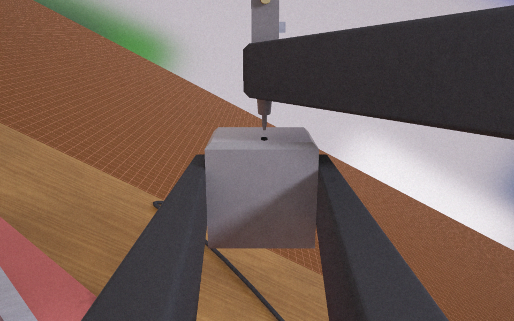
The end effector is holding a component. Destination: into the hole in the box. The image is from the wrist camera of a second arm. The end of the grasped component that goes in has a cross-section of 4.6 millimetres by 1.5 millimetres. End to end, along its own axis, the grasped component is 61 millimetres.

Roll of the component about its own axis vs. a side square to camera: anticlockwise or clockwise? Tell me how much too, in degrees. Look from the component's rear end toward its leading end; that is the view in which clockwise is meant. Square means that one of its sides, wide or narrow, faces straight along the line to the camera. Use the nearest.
Hard to tell from this view: probably between 10 degrees clockwise and 22 degrees anticlockwise. A closer look or another angle would help.

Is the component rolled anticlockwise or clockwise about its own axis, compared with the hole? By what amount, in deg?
Hard to tell from this view: somewhere between 9 degrees clockwise and 23 degrees anticlockwise. I'd look again from closer, or from another side.

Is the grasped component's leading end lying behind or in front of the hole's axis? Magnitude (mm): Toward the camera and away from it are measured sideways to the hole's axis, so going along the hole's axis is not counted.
0.0 mm

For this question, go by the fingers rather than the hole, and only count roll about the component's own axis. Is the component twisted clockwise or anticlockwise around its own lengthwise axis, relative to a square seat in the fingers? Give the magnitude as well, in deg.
Unclear from this view: somewhere between 16 degrees clockwise and 16 degrees anticlockwise. A closer look or another angle would help.
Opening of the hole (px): [264, 138]
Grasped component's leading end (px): [264, 129]
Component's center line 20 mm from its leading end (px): [264, 64]
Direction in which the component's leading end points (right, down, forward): [0.00, 0.96, 0.27]
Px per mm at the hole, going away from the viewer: 0.7
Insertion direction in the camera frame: [0.00, 0.96, 0.27]
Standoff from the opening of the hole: 3.0 mm
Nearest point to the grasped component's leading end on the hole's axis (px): [264, 129]
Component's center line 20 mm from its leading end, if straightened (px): [264, 64]
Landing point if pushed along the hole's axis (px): [264, 138]
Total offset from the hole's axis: 0.0 mm
